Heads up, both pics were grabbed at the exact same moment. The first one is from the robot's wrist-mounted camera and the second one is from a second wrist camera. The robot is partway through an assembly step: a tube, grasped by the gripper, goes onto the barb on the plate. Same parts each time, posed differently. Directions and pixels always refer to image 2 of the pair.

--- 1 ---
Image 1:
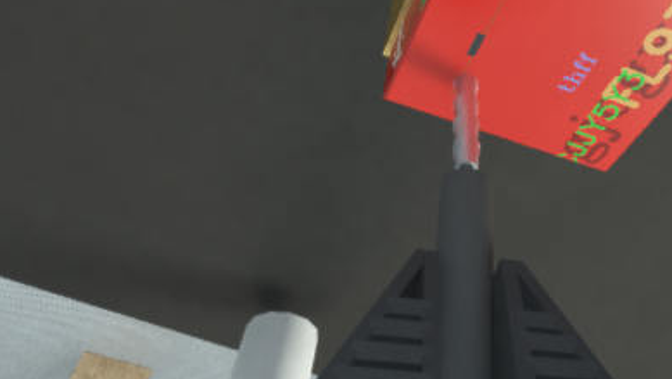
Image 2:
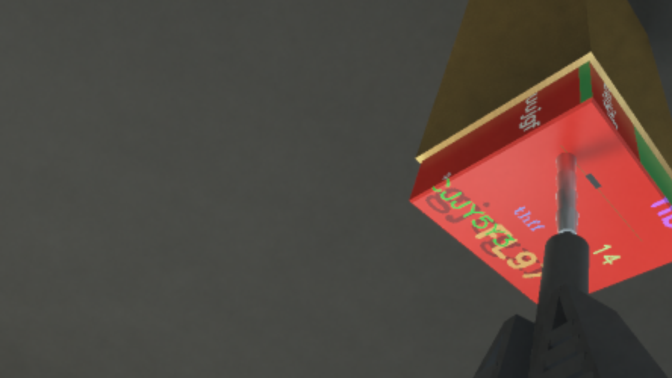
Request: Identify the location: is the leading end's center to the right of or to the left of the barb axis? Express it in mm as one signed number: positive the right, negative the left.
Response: 0.0
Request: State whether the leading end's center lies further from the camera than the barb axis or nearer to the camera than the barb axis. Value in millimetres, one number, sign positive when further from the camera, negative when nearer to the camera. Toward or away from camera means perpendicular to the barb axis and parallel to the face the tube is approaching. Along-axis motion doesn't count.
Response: 0.0
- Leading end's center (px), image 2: x=567, y=247
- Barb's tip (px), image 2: x=567, y=235
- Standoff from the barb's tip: 3.4 mm

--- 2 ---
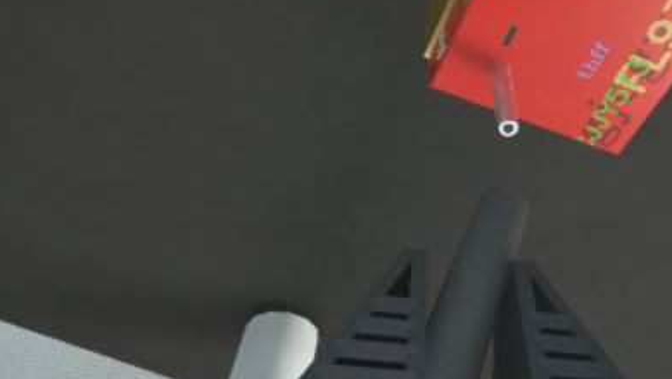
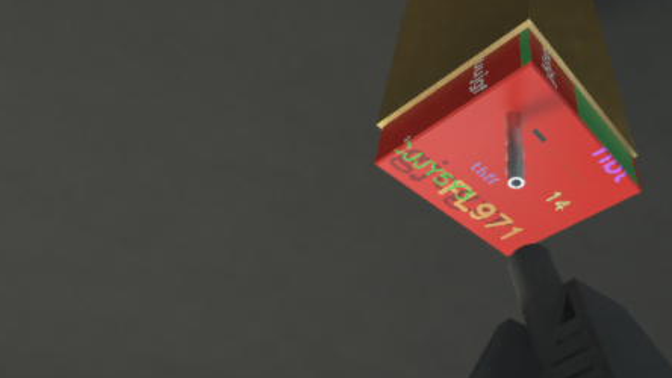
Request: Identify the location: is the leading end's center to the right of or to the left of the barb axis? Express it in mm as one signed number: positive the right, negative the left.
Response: 1.9
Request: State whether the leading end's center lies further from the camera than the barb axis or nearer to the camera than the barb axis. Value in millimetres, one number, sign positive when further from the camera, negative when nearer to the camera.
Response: -2.2
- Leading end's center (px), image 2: x=529, y=259
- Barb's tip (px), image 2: x=516, y=182
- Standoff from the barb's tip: 23.9 mm

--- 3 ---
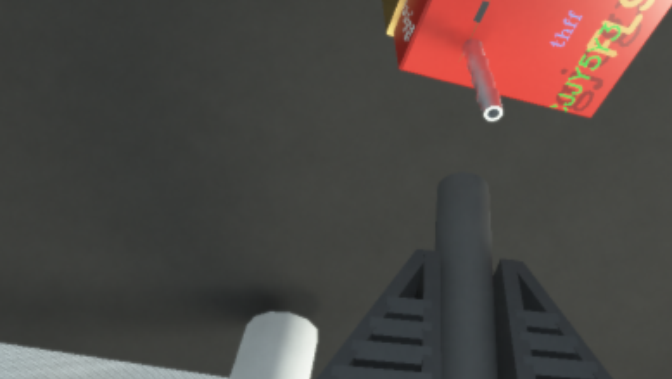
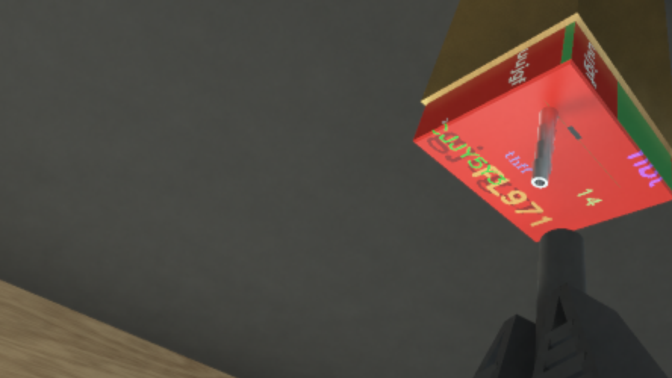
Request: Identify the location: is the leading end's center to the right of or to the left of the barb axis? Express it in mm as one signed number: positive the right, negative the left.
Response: 6.3
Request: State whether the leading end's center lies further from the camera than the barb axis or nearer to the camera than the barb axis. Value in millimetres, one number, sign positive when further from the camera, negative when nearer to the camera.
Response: -7.9
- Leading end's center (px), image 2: x=561, y=242
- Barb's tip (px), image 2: x=539, y=182
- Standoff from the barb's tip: 21.0 mm

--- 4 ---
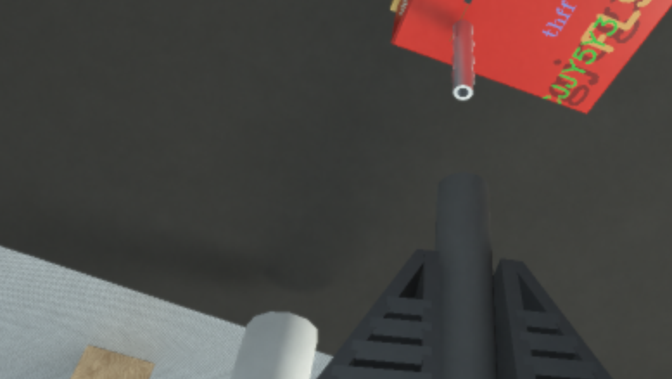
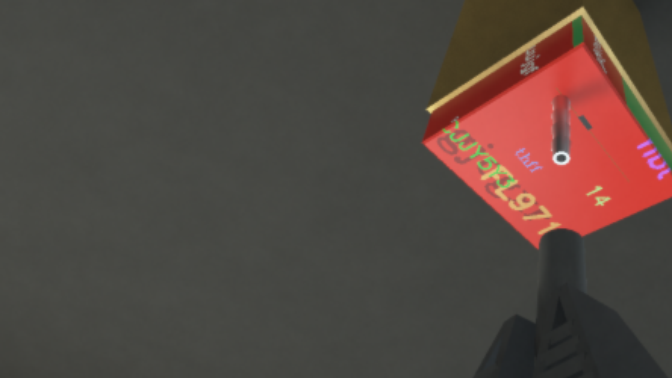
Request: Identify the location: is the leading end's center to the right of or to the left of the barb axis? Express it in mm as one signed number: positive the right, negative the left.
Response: 0.0
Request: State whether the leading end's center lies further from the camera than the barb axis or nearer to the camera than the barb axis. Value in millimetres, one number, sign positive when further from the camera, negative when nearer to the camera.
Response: 0.0
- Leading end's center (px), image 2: x=561, y=242
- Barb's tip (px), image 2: x=561, y=158
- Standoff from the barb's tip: 26.5 mm

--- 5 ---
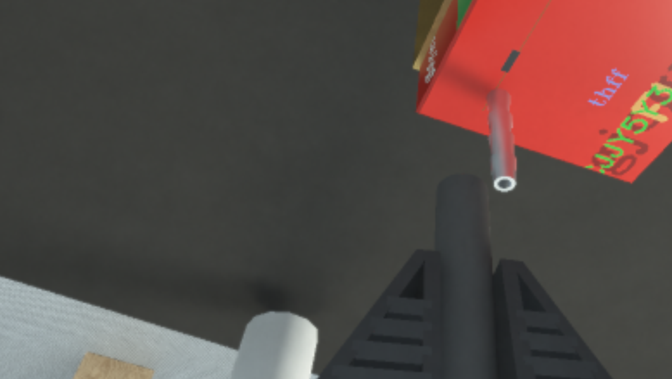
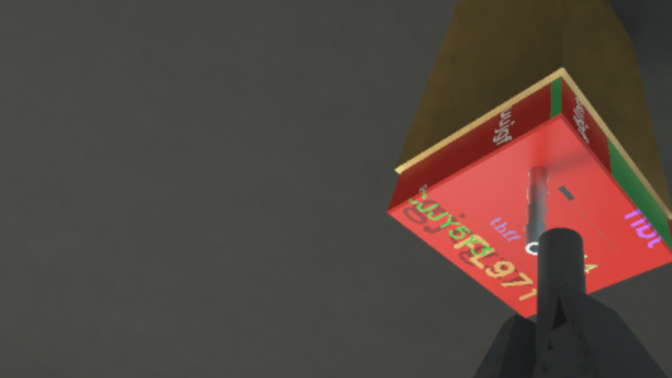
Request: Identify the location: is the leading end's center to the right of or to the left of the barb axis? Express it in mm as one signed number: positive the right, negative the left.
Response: 5.1
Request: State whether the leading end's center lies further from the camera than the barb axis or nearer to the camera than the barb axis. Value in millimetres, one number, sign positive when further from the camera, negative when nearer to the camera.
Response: -5.8
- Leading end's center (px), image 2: x=560, y=241
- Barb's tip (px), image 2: x=535, y=248
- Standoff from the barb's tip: 2.9 mm
